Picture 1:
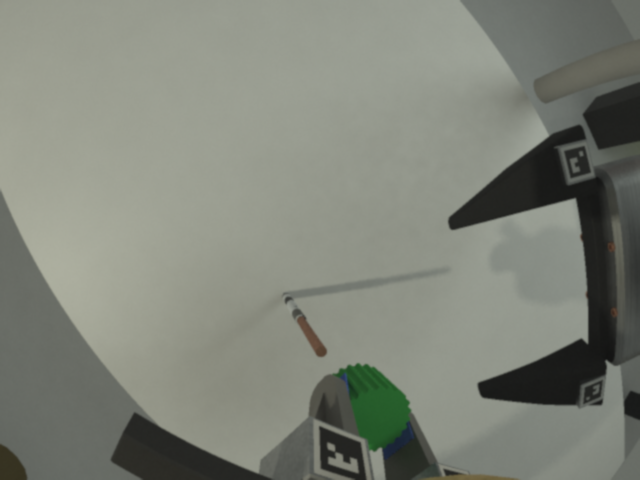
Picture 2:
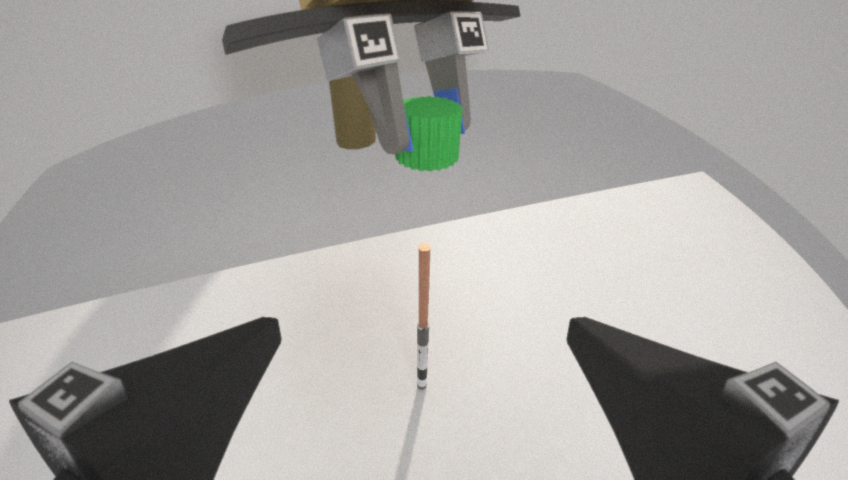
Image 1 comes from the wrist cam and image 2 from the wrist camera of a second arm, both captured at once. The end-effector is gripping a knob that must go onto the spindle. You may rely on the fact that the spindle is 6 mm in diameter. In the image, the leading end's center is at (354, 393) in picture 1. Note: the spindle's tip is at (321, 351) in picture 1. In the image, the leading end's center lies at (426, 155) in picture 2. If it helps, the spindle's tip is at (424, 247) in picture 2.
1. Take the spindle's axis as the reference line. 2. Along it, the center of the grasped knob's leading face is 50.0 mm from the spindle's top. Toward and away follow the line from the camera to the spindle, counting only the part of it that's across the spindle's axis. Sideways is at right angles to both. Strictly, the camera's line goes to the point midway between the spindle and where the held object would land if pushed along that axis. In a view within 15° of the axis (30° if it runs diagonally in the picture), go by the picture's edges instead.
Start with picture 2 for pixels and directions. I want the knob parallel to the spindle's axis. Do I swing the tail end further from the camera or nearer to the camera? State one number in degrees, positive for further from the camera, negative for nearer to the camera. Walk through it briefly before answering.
If it were straight, the knob would be seen about 63° from end-on
It's seen about 62° from end-on
Its tail end leans 63 - 62 = 1° nearer to the camera, so its leading end points further from the camera
Final answer: +1
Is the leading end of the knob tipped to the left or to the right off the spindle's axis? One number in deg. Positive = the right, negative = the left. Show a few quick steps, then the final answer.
Leading end at (426, 155)
20 mm back along its center line: (428, 108)
If it were straight, that would be at (427, 108)
The difference has a component of 0.2 px to the right
At about 2.72 px/mm, that's 0.2 / 2.72 = 0.1 mm
Its tail end leans asin(0.1 / 20) = 0° that way
Final answer: 0
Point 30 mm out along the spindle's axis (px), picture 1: (336, 375)
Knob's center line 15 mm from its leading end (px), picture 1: (368, 413)
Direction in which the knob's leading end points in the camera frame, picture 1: [-0.22, 0.00, 0.97]
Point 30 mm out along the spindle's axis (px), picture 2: (425, 195)
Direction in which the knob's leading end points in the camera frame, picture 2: [-0.02, 0.75, 0.67]
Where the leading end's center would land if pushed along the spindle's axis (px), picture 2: (425, 249)
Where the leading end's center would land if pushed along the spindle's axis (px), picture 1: (323, 350)
